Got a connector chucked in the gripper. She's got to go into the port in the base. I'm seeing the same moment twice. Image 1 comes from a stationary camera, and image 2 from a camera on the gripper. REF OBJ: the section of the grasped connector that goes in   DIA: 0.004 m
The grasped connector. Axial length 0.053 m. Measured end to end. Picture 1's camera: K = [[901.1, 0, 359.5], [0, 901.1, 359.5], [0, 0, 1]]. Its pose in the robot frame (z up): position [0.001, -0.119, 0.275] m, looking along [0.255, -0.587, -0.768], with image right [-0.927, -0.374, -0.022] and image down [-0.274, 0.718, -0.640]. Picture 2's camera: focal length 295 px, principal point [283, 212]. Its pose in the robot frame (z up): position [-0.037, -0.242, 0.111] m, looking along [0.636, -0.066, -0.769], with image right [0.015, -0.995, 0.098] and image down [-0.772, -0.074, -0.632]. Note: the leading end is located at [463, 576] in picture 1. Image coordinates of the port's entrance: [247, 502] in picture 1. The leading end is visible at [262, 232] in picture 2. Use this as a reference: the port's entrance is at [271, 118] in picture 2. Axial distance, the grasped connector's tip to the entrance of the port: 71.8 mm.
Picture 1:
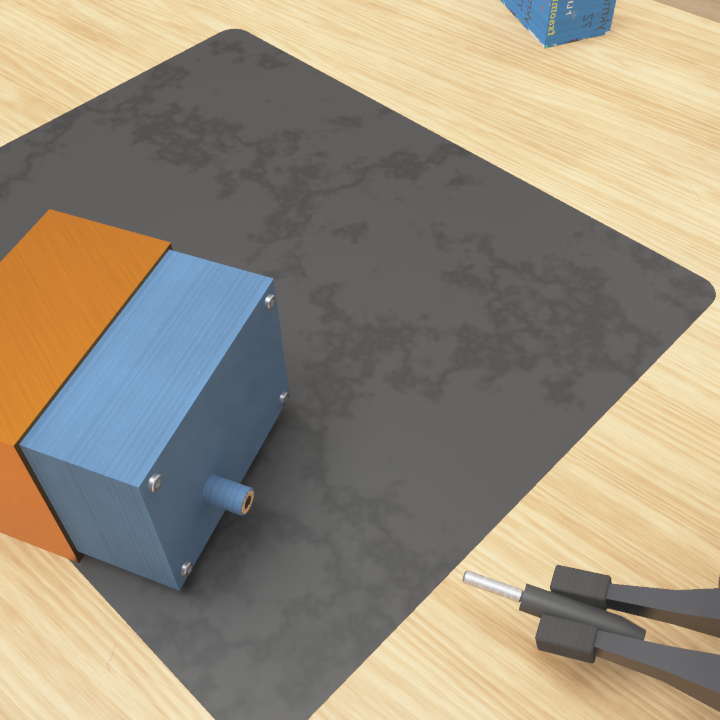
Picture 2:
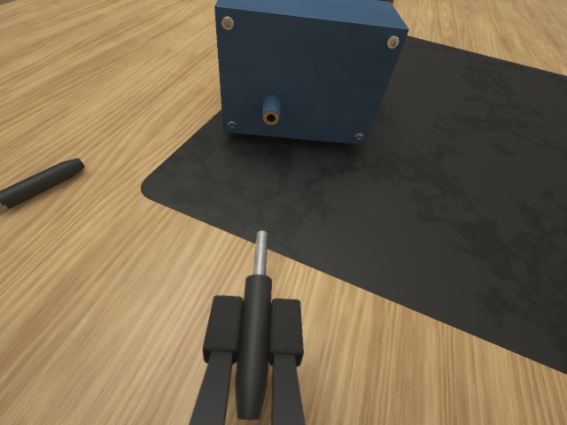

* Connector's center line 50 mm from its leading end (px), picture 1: [632, 635]
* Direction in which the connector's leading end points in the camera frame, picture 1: [-0.93, -0.27, 0.26]
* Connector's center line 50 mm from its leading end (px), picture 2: [249, 403]
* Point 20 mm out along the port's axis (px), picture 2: [269, 142]
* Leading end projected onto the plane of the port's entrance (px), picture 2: [271, 116]
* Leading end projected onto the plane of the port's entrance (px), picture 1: [247, 500]

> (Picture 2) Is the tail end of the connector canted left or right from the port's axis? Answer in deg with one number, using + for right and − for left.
0

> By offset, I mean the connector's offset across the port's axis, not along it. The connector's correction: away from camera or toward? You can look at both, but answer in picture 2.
Away from the camera.

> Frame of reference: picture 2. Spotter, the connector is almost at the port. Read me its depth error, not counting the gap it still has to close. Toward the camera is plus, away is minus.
+1 mm
